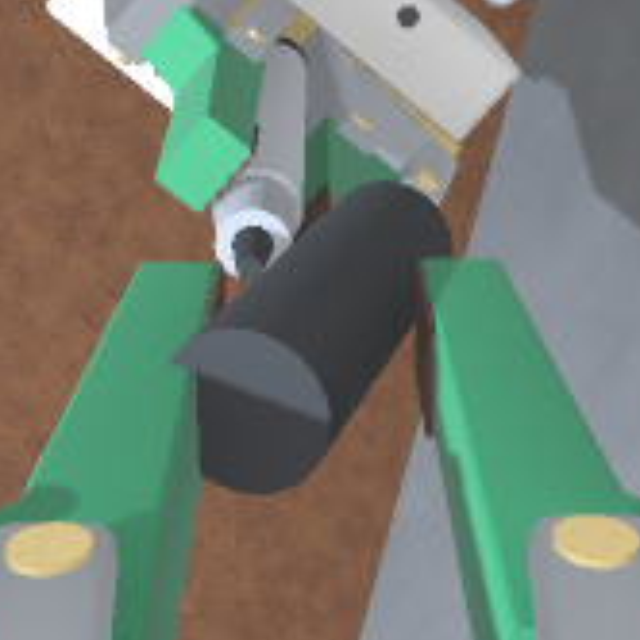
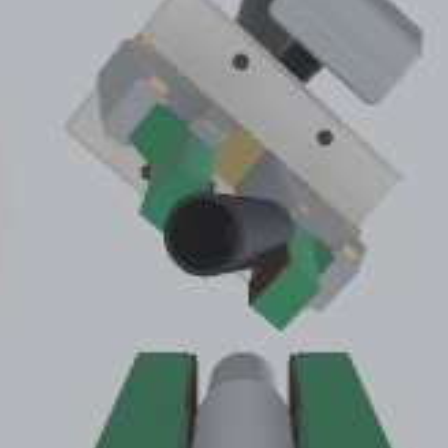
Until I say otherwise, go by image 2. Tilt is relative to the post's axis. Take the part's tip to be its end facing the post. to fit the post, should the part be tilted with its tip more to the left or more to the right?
right
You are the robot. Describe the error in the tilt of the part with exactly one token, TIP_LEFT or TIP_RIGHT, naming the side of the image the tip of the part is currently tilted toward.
TIP_LEFT
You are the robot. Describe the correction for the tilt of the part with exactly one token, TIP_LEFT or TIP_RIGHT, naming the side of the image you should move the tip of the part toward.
TIP_RIGHT
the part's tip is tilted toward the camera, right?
yes
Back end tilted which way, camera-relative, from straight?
Away from the camera.
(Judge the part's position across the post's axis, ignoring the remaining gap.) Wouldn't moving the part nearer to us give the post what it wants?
No
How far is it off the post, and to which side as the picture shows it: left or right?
8 mm to the left
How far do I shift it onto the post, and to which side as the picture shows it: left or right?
8 mm to the right
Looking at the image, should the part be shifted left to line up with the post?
No
